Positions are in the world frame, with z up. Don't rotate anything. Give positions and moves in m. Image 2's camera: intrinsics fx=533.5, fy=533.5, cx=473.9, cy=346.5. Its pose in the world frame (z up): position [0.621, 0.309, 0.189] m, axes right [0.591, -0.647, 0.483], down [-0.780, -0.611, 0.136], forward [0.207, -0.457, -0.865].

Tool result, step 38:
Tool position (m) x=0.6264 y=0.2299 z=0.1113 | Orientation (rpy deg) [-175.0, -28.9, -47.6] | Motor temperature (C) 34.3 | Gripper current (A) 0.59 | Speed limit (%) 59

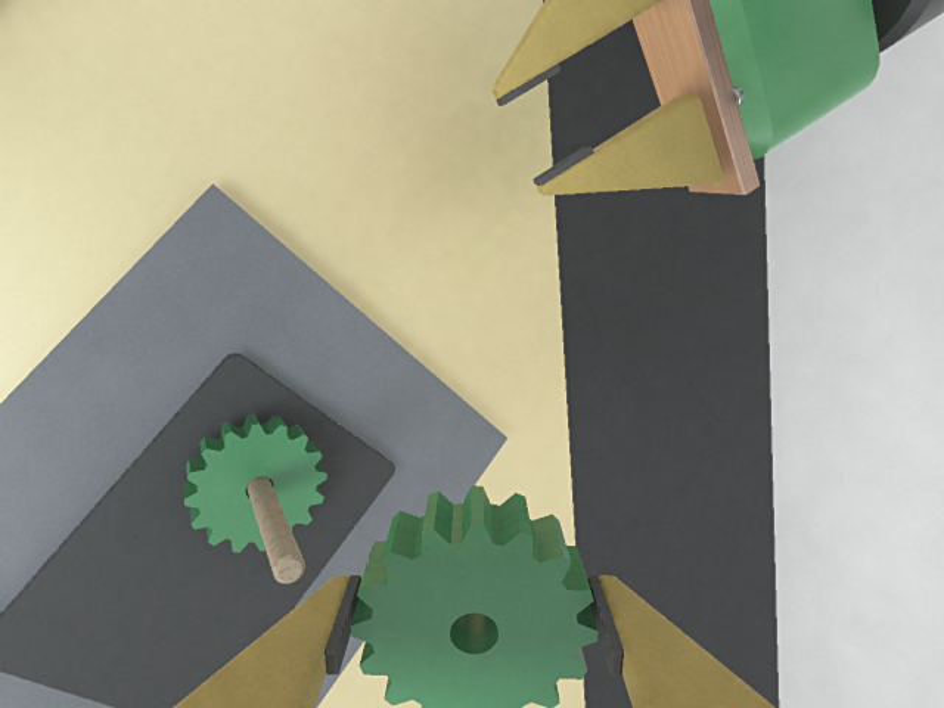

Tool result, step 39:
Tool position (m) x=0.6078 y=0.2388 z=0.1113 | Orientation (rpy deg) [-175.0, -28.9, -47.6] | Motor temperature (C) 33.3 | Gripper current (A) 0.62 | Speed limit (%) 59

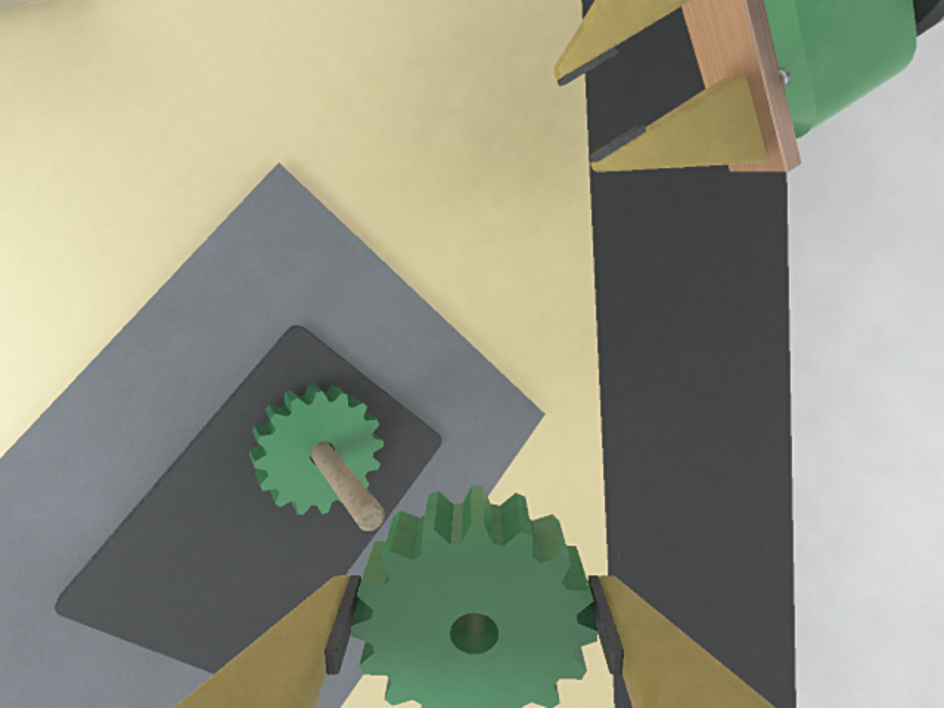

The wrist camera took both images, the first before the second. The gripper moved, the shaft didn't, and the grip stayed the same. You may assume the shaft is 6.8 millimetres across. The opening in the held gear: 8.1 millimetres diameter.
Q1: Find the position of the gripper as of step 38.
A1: x=0.6264 y=0.2299 z=0.1113
